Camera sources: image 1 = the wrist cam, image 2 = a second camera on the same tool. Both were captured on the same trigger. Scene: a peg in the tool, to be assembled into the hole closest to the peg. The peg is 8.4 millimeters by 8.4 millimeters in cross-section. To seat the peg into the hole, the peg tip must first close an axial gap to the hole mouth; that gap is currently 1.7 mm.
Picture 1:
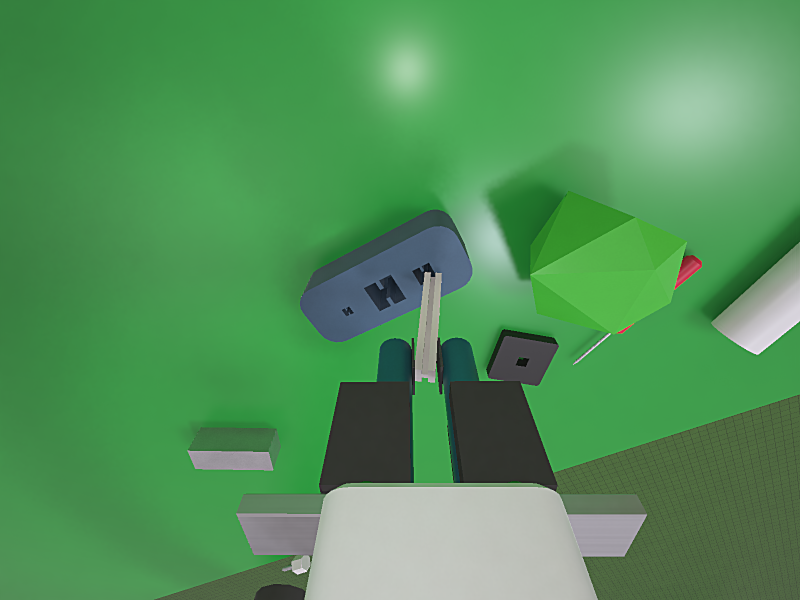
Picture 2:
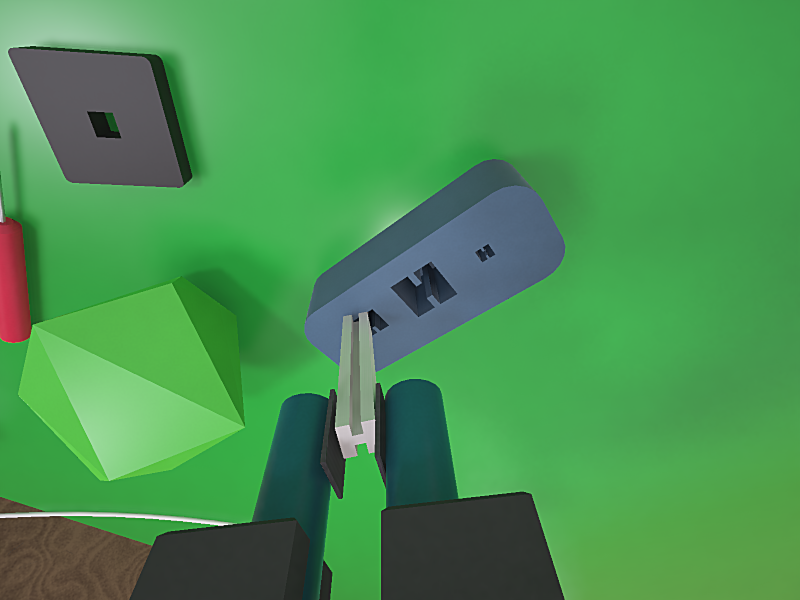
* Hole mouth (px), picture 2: (370, 323)

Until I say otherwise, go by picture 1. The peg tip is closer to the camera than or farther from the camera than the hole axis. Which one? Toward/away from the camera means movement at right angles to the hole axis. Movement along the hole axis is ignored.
Farther

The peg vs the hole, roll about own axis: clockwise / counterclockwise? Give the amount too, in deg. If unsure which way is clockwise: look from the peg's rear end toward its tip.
28° clockwise
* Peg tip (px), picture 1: (433, 278)
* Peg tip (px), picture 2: (357, 324)
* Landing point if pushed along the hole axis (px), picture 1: (432, 277)
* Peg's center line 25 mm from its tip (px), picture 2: (358, 360)
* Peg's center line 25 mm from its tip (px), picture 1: (429, 315)
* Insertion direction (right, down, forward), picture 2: [-0.04, -0.60, 0.80]
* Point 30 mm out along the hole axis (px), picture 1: (427, 305)

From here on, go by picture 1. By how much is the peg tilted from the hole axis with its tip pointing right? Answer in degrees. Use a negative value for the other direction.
8
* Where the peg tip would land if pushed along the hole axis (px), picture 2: (357, 321)
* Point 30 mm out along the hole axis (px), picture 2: (368, 389)

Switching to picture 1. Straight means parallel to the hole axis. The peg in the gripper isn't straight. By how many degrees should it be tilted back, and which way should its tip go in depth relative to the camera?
14°, tip away from the camera

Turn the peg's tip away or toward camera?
away
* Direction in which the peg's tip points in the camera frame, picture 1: [0.12, -0.71, 0.69]

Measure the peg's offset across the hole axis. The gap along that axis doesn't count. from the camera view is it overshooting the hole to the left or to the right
to the right

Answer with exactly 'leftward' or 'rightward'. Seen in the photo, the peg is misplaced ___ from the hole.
rightward
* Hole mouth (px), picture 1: (424, 274)

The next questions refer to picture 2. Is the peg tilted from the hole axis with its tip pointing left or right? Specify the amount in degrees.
2° left

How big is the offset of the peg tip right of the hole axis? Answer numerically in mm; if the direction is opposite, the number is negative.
-4

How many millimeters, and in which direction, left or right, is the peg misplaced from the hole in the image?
4 mm, left

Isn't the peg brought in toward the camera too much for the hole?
Yes
